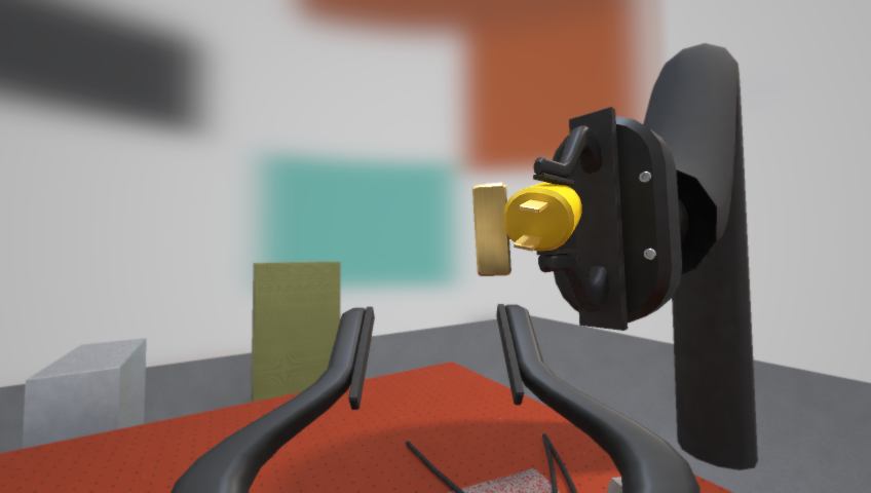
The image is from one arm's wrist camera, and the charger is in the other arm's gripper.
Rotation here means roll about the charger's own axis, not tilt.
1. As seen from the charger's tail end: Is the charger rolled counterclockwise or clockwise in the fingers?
counterclockwise

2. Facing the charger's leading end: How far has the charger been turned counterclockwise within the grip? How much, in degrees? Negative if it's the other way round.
-15

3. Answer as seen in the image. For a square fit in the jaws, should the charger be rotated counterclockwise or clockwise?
counterclockwise

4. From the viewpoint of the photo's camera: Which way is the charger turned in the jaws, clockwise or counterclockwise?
clockwise
